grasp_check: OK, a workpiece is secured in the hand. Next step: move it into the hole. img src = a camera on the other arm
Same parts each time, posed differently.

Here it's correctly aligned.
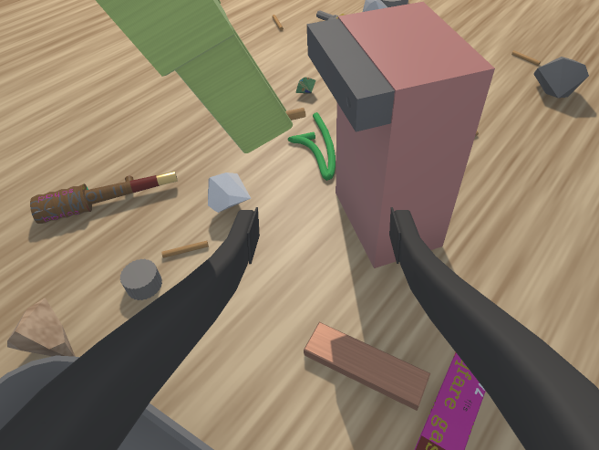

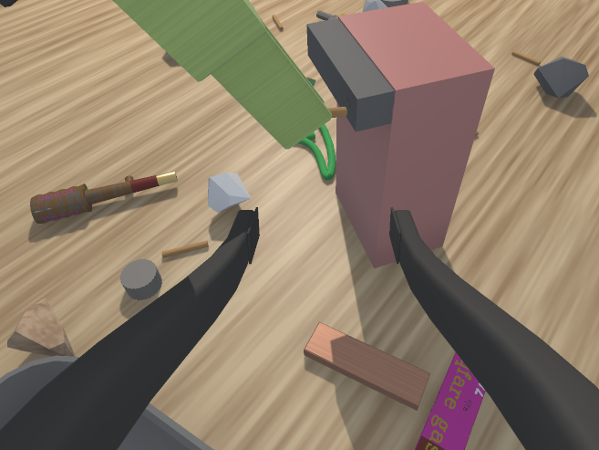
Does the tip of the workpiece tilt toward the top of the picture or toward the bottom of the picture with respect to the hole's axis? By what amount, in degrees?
Down, 8°
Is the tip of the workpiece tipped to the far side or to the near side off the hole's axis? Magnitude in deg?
Far side, 8°
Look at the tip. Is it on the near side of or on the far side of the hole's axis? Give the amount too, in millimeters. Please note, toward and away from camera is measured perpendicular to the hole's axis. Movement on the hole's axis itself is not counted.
Near side, 6 mm
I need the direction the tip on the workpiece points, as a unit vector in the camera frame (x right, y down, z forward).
[0.91, -0.12, 0.40]

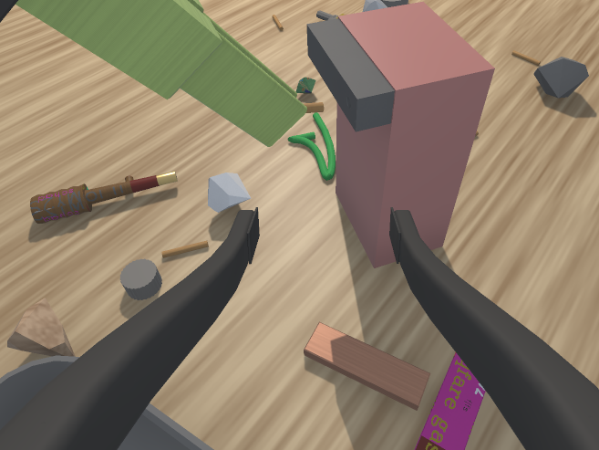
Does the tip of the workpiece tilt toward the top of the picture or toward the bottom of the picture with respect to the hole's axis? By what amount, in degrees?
Down, 8°
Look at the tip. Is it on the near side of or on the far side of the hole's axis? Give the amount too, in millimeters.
Far side, 1 mm
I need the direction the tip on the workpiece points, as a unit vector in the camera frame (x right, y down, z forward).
[0.96, -0.12, 0.26]

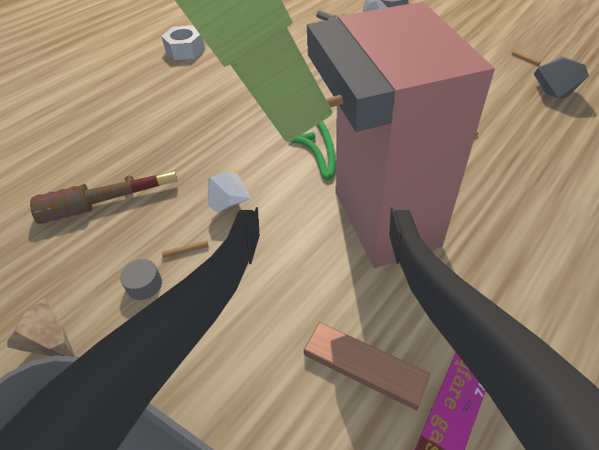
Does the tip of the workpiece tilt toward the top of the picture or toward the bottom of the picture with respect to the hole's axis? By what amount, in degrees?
Up, 3°
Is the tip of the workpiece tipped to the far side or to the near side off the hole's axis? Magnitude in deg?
Far side, 3°
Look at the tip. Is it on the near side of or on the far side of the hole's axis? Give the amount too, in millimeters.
Far side, 2 mm
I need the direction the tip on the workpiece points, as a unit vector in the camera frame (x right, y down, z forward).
[0.91, -0.31, 0.29]

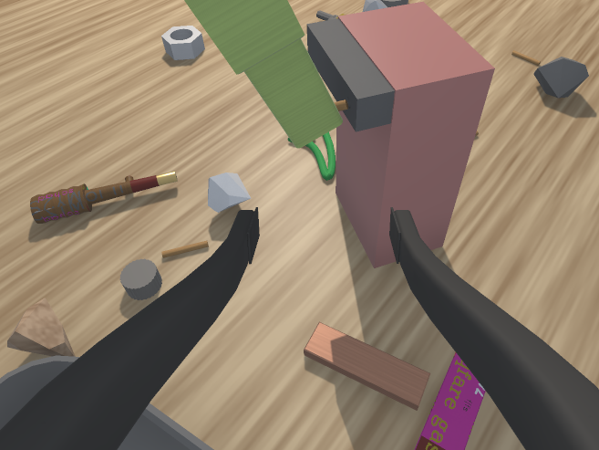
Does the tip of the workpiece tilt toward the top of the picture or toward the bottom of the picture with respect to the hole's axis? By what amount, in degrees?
Up, 1°
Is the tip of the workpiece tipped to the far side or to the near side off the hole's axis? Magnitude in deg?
Near side, 30°
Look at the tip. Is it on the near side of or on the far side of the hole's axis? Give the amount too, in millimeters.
Near side, 1 mm
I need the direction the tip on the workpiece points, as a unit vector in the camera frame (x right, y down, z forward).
[0.95, -0.18, -0.25]

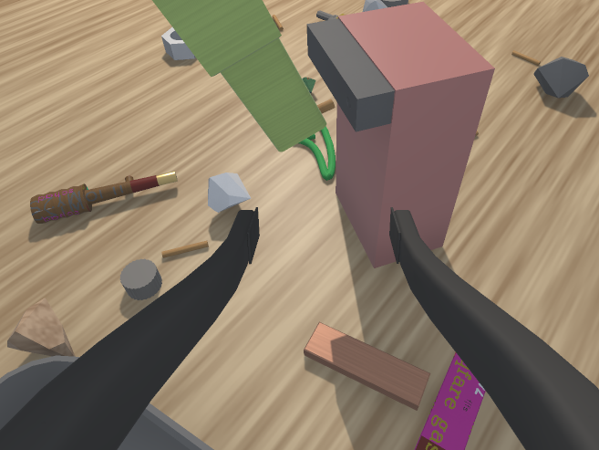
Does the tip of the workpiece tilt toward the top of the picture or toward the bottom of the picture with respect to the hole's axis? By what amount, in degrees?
Up, 11°
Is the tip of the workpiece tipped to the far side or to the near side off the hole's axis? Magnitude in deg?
Near side, 1°
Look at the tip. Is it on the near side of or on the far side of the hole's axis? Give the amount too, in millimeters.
Far side, 1 mm
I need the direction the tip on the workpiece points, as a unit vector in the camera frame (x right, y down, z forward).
[0.88, -0.43, 0.19]

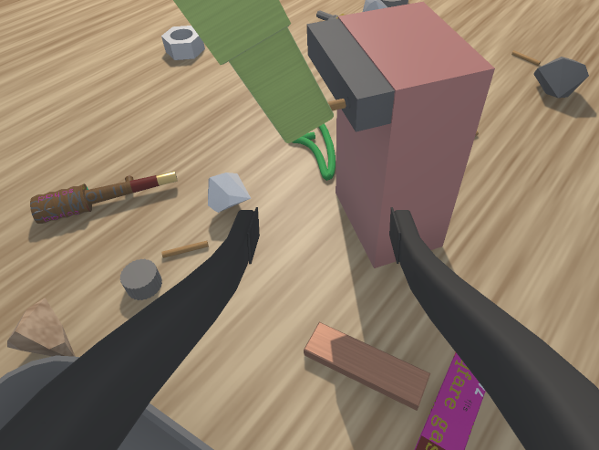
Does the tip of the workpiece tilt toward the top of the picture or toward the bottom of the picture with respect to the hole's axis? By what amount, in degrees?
0°
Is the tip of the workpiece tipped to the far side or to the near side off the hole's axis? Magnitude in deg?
0°
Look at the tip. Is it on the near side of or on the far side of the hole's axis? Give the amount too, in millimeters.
0 mm
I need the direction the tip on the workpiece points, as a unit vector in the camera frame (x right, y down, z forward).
[0.94, -0.25, 0.25]
